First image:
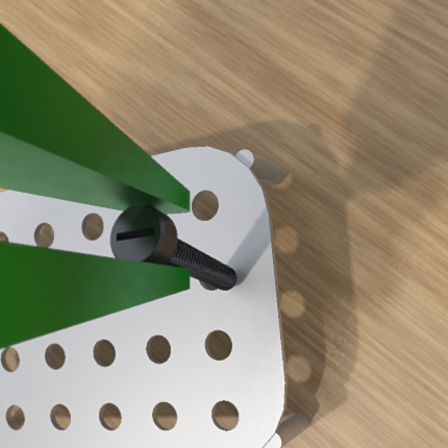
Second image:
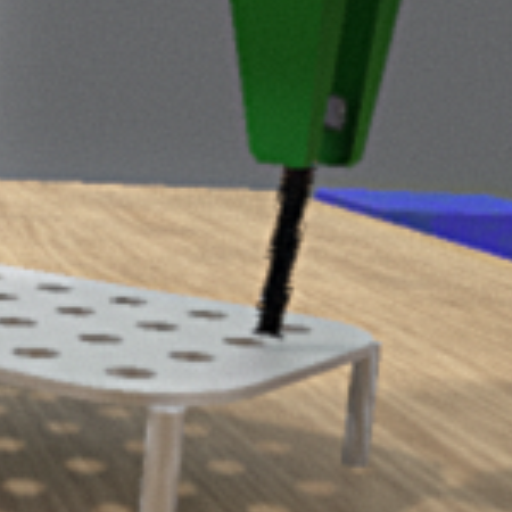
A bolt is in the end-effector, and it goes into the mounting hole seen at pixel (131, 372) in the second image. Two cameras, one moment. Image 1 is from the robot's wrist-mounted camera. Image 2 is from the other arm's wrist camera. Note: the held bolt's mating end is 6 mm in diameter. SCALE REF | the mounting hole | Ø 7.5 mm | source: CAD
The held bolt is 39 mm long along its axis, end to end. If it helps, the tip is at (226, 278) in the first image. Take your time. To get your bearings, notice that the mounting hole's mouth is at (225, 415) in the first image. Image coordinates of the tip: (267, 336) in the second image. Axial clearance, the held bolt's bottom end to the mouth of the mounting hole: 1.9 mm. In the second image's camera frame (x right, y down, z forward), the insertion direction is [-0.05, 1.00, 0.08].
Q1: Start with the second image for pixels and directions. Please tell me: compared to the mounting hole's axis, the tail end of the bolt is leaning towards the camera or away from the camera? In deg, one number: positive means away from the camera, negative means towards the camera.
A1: 8
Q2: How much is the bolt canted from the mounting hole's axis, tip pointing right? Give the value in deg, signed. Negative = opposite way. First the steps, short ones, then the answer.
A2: Tip at (267, 336)
20 mm back along its center line: (290, 212)
If it were straight, that would be at (277, 210)
The difference has a component of 14.5 px right
At about 6.26 px/mm, that's 14.5 / 6.26 = 2.3 mm
Its tail end leans asin(2.3 / 20) = 7° that way, so its tip points left
Final answer: -7
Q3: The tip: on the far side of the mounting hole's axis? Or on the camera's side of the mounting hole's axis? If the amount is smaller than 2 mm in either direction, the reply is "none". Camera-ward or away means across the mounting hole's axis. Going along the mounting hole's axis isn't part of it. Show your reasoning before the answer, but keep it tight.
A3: The second image: tip at (267, 336), mounting hole at (131, 372)
The first image: tip at (226, 278), mounting hole at (225, 415)
Let g be the gap along the axis, d the offset away from the second image's camera, and s the offset to the right in the second image
s ≈ 20.0 mm
In the second image it looks 7.2 mm out along the axis: 0.98 g + 0.21 d - 0.01 s = 7.2
In the first image it looks -28.3 mm across the axis (down is positive): -0.99 d - 0.13 s = -28.3
Solving: g = 2.0 mm, d = 26.0 mm
Final answer: far side
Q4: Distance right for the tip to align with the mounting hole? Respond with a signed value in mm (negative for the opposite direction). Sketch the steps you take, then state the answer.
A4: Tip at (267, 336), mounting hole at (131, 372)
Gap along the axis ≈ 1.9 mm
Pushed straight in, it lands at (266, 347)
Its miss has a component of 132.4 px right
Scale that way ≈ 6.62 px/mm
Offset = 132.4 / 6.62 = 20.0 mm
Final answer: -20.0
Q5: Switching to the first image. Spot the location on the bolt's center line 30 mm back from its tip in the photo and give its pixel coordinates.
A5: (161, 247)
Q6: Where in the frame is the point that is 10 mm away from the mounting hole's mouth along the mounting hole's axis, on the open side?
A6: (206, 424)
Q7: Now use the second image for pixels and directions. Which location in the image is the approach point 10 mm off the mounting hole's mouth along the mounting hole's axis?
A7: (136, 303)
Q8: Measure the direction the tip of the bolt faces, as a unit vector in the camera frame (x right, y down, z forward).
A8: [-0.19, 0.98, -0.04]
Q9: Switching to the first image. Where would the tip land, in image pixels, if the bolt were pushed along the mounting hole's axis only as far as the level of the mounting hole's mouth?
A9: (229, 279)
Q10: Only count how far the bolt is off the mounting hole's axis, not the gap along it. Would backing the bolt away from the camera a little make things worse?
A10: No
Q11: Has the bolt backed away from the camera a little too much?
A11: No
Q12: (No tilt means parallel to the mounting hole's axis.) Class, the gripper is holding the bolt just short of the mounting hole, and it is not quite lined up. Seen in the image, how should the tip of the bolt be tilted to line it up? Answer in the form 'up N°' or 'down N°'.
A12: up 10°
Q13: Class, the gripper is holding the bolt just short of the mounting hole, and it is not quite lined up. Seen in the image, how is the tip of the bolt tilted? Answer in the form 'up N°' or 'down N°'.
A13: down 10°
